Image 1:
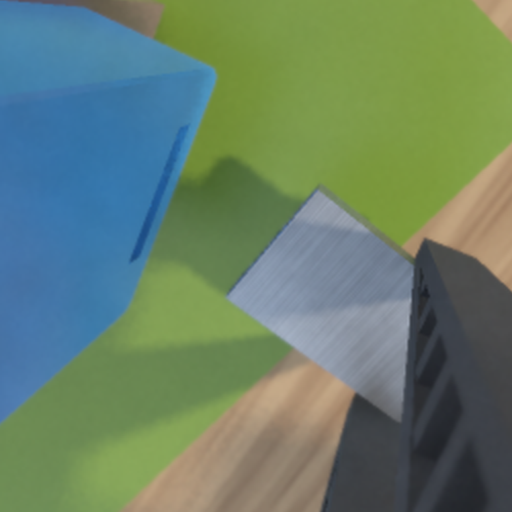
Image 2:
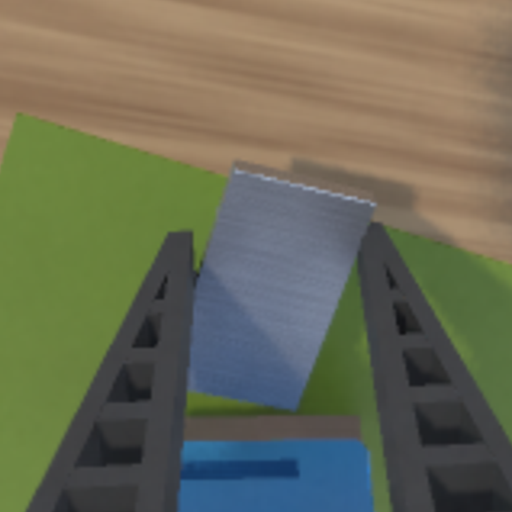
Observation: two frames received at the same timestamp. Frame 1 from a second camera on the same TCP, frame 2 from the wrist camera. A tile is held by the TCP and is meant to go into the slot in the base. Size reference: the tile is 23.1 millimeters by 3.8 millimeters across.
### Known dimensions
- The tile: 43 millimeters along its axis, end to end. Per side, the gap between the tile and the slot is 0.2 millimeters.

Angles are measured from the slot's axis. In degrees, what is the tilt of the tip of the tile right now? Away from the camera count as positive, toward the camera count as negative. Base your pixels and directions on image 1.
-10°

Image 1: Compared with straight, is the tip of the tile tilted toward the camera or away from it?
The tip is tilted 10° toward the camera.

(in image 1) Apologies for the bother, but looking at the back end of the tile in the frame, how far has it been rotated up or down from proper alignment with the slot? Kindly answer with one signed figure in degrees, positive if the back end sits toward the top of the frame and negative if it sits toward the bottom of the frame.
-13°

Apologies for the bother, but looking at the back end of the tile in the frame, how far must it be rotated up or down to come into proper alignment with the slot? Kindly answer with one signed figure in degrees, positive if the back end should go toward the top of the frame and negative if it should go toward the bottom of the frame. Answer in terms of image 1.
+13°

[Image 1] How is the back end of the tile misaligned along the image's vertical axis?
Tilted down

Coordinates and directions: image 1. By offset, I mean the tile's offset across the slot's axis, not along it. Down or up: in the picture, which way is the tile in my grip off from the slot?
up
